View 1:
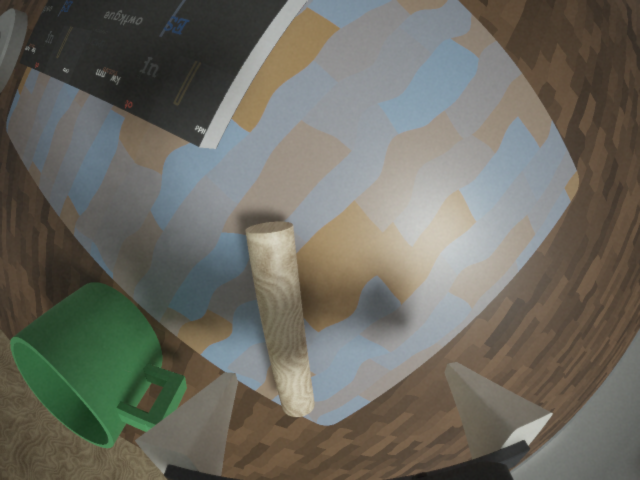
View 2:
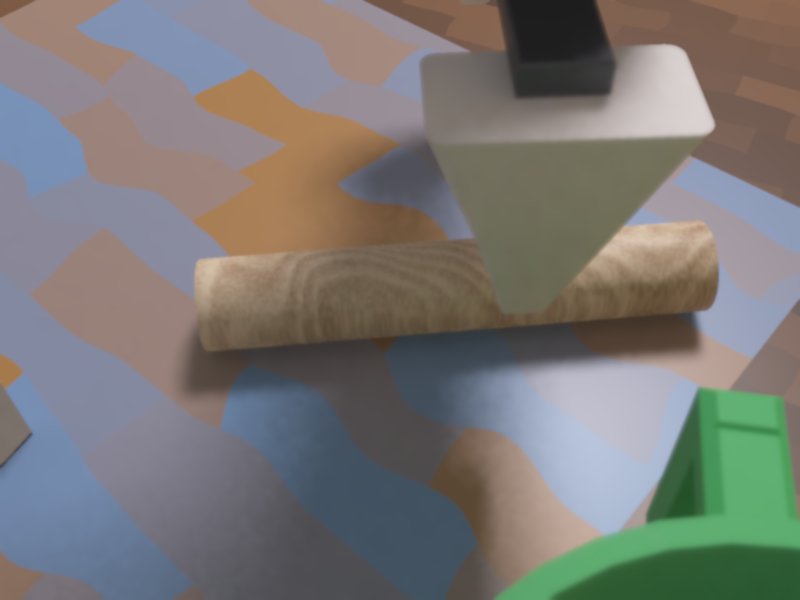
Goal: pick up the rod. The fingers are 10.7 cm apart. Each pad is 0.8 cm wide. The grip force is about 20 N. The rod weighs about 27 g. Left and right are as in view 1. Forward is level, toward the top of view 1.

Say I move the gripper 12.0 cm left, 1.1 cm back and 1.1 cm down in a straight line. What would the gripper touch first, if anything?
The mug
